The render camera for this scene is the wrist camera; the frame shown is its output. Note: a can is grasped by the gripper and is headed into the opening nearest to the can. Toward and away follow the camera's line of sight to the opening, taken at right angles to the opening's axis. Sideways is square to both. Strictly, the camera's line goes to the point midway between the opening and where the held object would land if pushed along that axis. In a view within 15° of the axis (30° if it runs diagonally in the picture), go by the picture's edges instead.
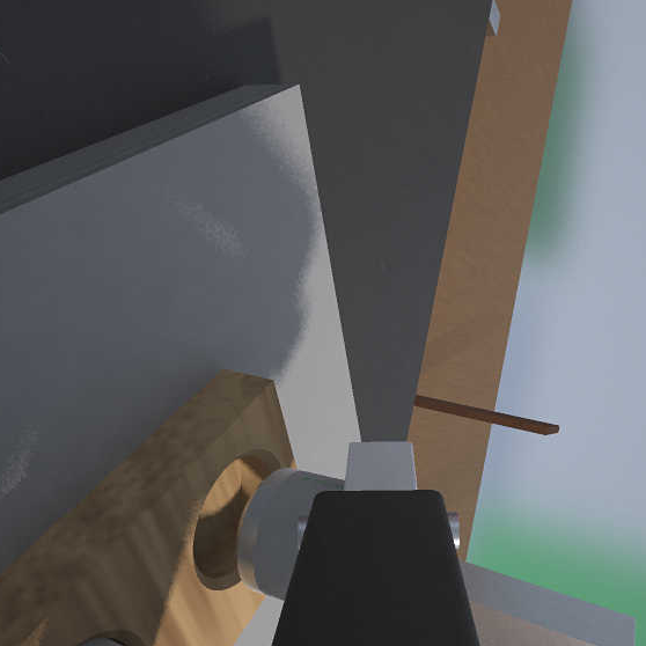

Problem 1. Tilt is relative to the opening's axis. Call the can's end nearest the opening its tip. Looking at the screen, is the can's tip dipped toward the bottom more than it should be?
Yes
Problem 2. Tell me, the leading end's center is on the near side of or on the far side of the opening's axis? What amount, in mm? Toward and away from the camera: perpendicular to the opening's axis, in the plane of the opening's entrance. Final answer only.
far side, 0.2 mm
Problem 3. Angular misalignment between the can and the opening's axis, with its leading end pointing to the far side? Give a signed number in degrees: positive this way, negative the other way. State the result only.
-1
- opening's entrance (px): [243, 518]
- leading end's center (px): [265, 525]
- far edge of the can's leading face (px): [287, 533]
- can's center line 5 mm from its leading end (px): [285, 531]
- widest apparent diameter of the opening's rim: 130 px
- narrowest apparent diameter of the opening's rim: 66 px
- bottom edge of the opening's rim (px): [218, 580]
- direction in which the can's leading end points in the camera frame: [-0.92, -0.12, 0.37]
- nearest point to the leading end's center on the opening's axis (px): [265, 526]
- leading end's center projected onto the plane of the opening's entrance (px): [243, 517]
